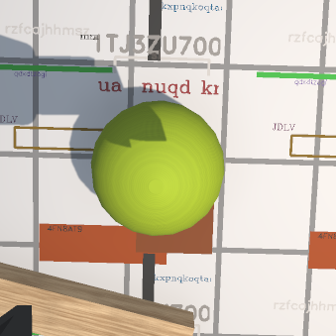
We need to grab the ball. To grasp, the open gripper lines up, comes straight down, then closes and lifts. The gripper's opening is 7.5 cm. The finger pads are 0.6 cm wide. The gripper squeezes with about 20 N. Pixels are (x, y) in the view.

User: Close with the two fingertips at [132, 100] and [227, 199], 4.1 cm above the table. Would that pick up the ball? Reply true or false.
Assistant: true
